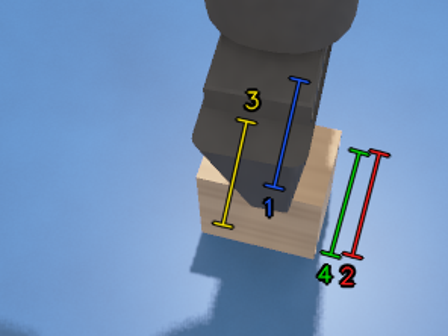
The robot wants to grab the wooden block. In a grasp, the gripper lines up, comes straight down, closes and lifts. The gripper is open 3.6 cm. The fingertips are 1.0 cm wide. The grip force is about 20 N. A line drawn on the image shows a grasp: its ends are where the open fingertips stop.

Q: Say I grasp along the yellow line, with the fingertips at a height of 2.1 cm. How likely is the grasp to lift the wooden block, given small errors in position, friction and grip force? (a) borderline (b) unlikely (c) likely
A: c
